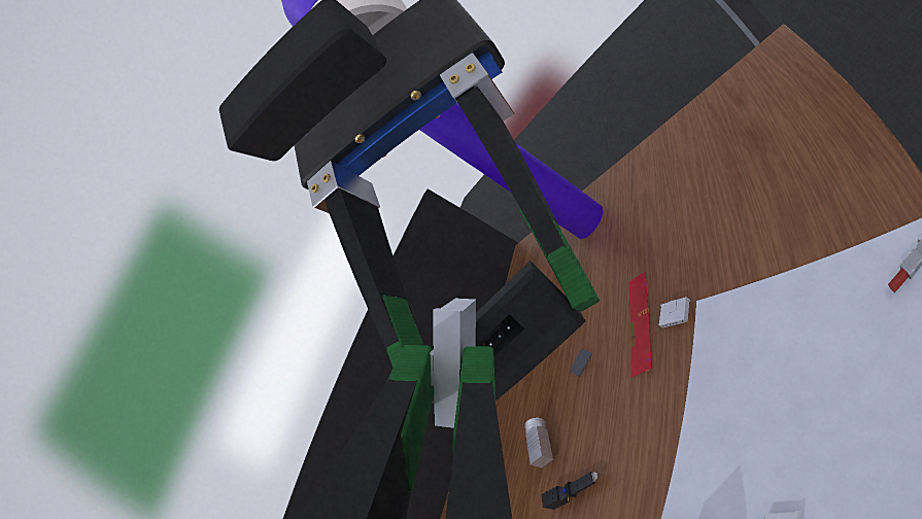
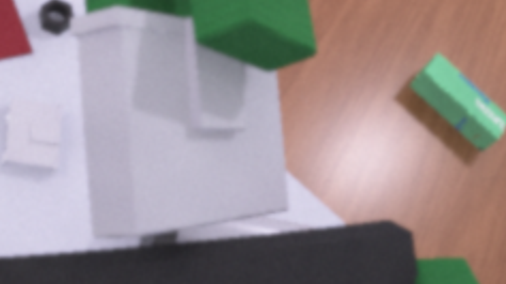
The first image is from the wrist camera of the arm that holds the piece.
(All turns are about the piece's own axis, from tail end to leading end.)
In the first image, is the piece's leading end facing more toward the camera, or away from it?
away
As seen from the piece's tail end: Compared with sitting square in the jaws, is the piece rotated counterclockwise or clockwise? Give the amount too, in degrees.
1° clockwise
